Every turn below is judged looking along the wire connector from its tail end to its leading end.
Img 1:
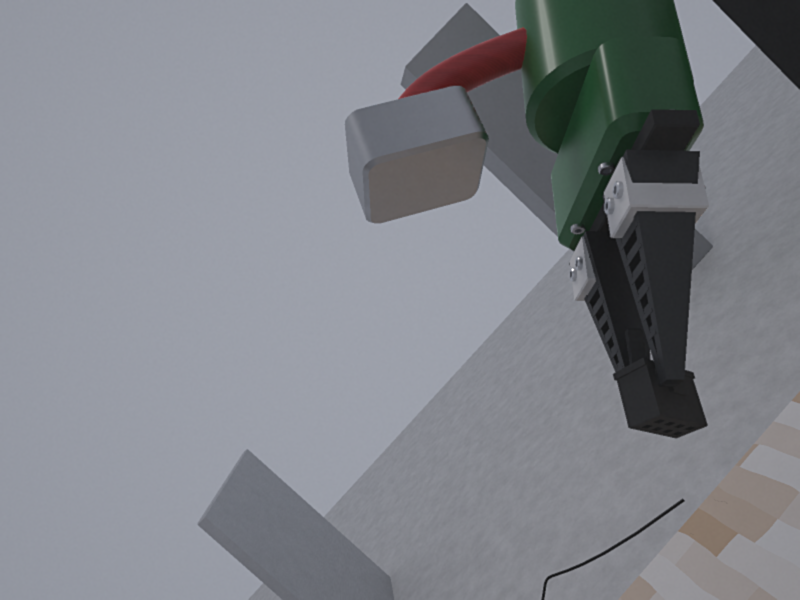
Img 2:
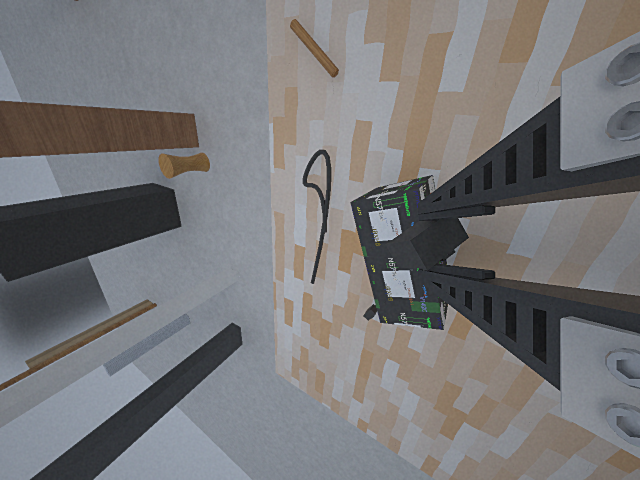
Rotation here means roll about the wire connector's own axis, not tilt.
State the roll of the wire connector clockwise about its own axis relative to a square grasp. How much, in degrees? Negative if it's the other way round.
-30
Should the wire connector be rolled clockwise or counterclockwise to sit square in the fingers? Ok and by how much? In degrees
Clockwise, 30°
